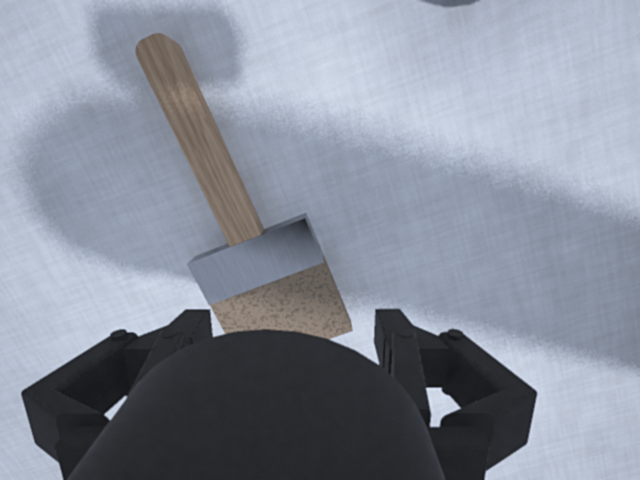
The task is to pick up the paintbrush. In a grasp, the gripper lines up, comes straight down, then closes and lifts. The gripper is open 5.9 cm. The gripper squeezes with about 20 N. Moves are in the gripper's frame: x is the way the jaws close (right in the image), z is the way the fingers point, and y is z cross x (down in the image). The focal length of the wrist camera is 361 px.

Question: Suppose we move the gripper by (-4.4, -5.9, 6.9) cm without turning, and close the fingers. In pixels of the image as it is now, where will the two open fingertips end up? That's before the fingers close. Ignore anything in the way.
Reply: (154, 151) and (271, 150)

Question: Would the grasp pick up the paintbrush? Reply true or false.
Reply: true

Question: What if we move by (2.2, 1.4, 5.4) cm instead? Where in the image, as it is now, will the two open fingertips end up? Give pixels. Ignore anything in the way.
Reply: (286, 296) and (400, 295)

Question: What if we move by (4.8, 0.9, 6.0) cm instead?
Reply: (337, 284) and (448, 284)

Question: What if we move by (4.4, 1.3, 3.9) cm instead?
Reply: (330, 309) and (453, 308)

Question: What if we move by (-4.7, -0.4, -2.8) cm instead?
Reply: (18, 362) and (225, 362)

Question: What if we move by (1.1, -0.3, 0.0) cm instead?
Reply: (241, 319) and (404, 319)

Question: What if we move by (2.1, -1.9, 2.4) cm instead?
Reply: (275, 253) and (418, 253)
